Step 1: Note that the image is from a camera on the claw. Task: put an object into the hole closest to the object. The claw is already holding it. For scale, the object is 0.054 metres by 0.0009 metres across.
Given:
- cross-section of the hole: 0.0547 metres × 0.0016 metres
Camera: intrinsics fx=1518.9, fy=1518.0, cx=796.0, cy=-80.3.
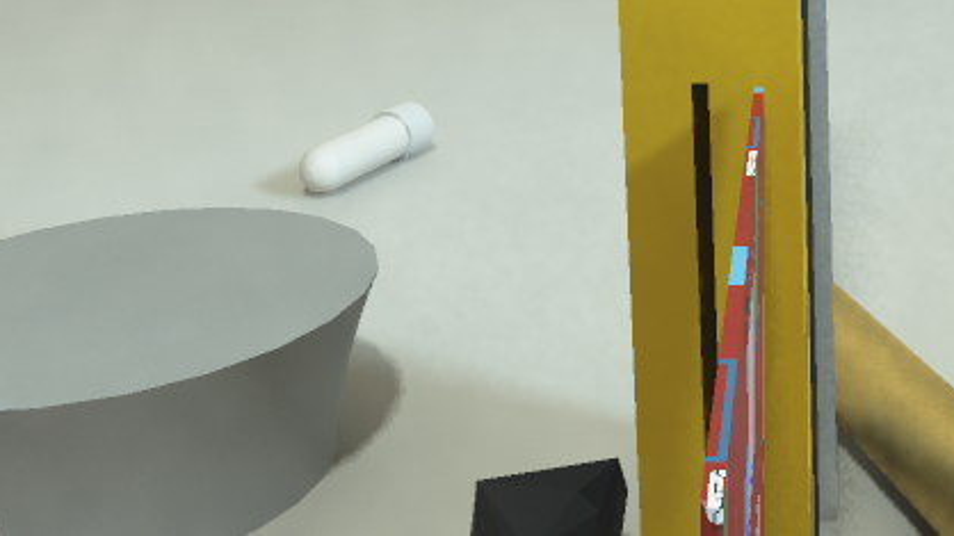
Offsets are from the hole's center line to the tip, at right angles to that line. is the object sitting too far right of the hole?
yes
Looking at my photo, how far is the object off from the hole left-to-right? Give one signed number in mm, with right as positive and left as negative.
+5 mm
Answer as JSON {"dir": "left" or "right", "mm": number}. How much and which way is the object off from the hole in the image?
{"dir": "right", "mm": 5}
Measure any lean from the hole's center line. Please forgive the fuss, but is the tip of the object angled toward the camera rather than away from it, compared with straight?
No
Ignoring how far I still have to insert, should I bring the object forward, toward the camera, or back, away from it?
I should bring it back.
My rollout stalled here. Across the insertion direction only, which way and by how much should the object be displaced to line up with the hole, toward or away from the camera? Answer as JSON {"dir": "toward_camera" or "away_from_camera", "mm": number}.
{"dir": "away_from_camera", "mm": 1}
